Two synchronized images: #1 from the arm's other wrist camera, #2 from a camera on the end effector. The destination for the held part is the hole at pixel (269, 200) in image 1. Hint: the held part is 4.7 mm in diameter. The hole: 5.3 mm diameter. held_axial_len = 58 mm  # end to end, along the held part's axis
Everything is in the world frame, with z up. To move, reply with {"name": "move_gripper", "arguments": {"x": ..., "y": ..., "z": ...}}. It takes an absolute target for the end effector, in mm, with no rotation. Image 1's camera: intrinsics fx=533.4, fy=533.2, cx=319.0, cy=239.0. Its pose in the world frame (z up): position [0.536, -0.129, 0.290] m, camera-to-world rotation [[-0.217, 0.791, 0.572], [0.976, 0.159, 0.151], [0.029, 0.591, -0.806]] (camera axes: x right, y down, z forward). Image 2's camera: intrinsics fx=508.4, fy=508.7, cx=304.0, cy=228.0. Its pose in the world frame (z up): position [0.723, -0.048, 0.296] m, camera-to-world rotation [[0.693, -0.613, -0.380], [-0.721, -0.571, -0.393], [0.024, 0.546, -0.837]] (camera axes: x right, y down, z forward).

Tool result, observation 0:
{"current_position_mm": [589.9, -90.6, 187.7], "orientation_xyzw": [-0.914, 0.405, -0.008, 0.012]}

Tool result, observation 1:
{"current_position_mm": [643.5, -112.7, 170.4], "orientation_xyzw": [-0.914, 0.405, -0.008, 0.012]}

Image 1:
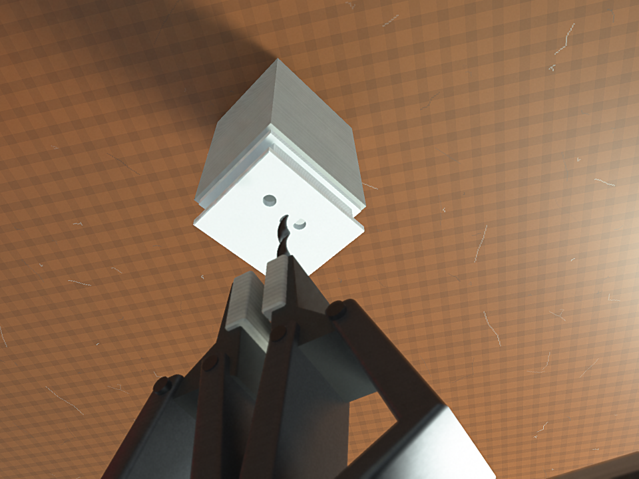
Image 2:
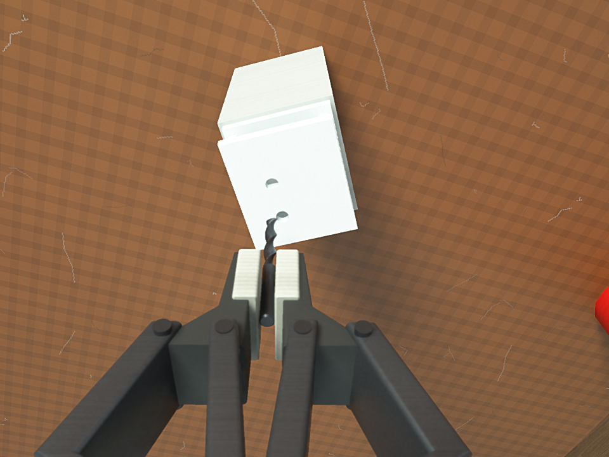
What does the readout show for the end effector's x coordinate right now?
643.5 mm
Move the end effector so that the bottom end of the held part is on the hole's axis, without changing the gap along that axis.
{"name": "move_gripper", "arguments": {"x": 643.1, "y": -118.5, "z": 170.4}}
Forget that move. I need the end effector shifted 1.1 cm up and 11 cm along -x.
{"name": "move_gripper", "arguments": {"x": 533.5, "y": -112.7, "z": 181.4}}
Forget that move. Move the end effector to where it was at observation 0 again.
{"name": "move_gripper", "arguments": {"x": 589.9, "y": -90.6, "z": 187.7}}
